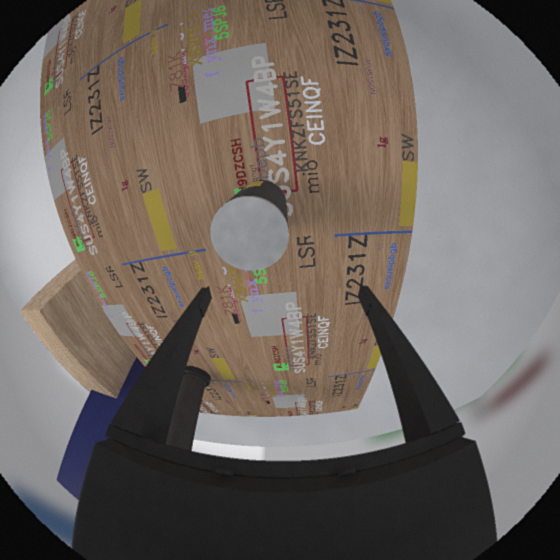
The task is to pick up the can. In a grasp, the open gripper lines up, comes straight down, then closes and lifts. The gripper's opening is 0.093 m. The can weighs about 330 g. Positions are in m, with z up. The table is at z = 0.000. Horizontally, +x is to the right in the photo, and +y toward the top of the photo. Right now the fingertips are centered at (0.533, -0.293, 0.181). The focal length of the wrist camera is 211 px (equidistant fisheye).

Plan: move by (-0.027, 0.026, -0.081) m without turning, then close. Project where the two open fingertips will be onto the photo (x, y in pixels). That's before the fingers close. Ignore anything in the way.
(205, 216) and (306, 212)

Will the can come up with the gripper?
Yes.

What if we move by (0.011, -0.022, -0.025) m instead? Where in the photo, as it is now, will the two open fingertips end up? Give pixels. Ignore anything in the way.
(238, 295) and (357, 294)

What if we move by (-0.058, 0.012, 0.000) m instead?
(133, 275) and (264, 272)

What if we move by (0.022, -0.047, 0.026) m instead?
(246, 370) and (379, 364)

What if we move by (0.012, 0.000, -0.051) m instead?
(242, 254) and (354, 254)
